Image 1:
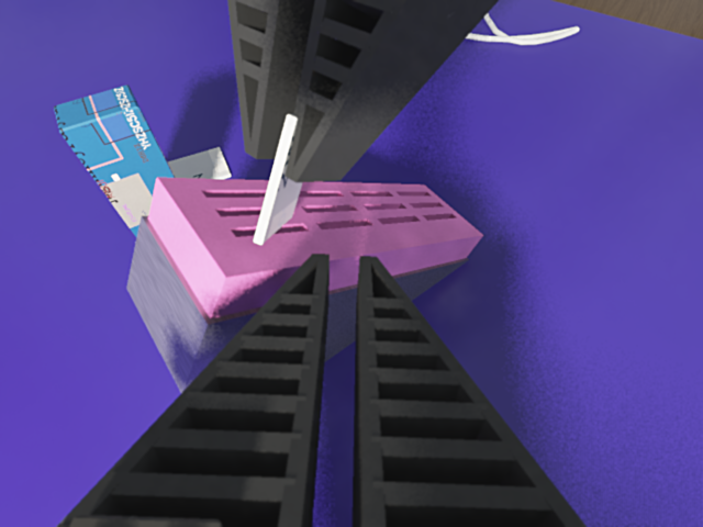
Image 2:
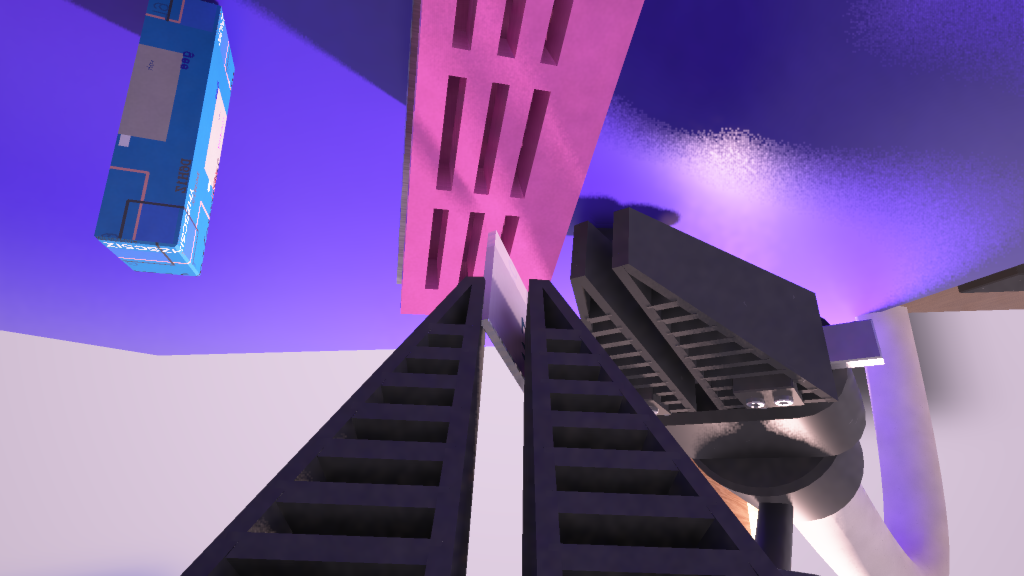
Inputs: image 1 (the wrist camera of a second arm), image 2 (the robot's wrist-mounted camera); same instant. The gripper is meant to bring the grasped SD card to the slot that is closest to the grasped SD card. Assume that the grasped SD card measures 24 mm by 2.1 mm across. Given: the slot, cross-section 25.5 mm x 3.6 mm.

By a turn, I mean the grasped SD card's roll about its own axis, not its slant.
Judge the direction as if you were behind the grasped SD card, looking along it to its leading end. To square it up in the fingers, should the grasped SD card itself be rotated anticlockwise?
no
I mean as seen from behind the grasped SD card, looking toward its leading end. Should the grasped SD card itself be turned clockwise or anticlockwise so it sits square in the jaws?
clockwise
